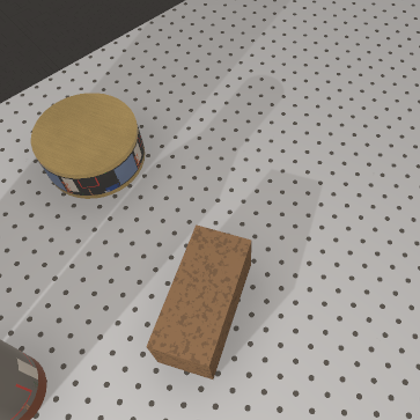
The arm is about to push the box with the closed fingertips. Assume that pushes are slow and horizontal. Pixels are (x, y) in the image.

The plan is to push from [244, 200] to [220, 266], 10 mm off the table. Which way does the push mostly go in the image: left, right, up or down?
down

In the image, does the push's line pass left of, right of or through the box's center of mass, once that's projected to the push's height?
Through it

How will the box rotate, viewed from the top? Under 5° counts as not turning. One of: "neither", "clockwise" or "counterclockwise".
neither
